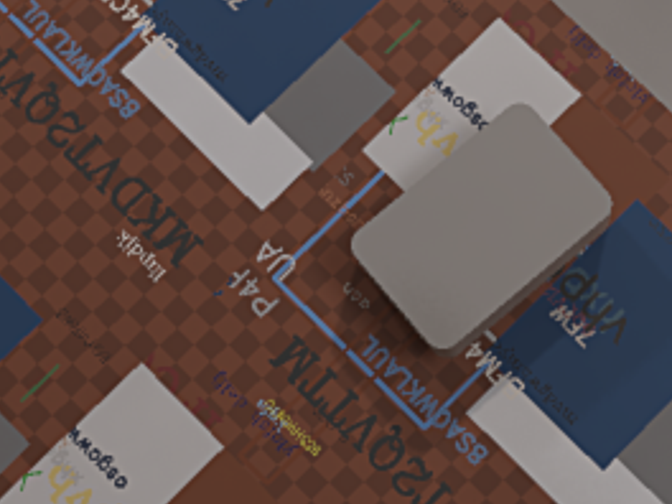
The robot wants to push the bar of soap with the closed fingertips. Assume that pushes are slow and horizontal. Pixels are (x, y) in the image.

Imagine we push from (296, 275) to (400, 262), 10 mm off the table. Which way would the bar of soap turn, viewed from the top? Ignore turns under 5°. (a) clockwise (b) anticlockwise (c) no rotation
c
